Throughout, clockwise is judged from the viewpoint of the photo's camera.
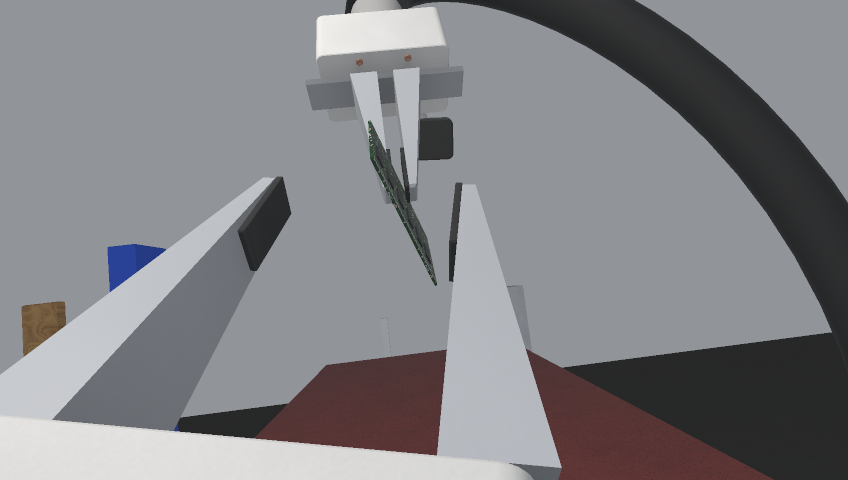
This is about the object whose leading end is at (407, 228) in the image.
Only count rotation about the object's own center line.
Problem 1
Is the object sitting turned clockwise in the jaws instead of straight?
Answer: no
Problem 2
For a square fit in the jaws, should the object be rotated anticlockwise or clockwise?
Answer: clockwise
